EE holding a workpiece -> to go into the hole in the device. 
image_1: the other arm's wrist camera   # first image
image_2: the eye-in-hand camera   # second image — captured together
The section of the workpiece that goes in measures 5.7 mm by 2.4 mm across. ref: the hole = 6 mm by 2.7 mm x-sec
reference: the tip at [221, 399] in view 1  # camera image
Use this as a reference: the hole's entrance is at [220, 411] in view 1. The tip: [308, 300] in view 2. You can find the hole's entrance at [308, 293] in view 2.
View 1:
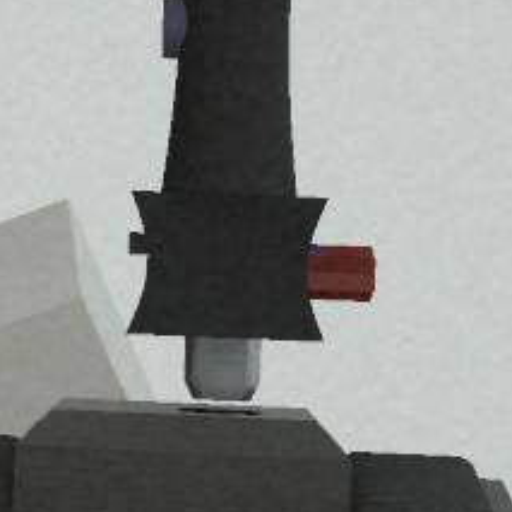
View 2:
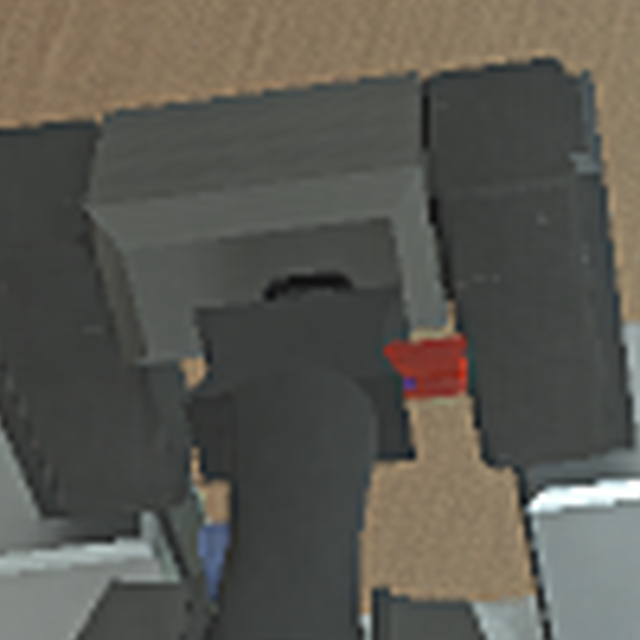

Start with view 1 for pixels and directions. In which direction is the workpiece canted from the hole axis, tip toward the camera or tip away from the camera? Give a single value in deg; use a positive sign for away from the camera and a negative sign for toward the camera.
0.2
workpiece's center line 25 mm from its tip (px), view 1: [233, 65]
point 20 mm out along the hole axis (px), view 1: [230, 143]
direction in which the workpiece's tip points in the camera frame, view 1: [-0.04, 1.00, -0.05]
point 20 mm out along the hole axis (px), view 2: [297, 465]
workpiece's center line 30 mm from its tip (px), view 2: [291, 576]
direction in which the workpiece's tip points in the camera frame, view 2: [-0.01, -0.59, 0.81]
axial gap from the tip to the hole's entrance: 1 mm
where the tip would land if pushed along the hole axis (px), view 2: [308, 293]
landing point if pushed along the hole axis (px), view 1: [220, 411]
